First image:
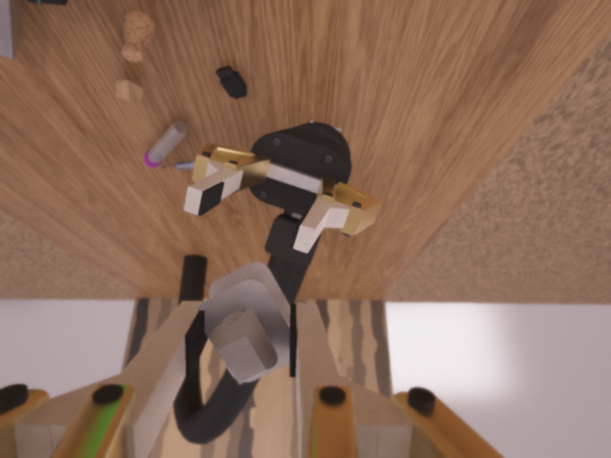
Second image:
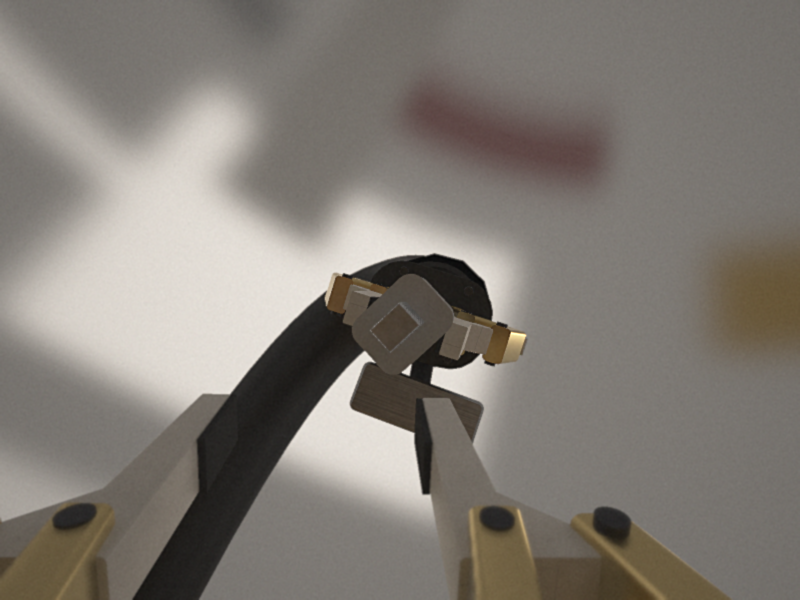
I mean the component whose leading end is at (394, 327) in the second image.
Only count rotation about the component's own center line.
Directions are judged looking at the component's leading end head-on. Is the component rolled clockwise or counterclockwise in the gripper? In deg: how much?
Clockwise, 30 degrees
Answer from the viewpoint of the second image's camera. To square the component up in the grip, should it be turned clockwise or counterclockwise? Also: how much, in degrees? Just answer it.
Counterclockwise, 30 degrees
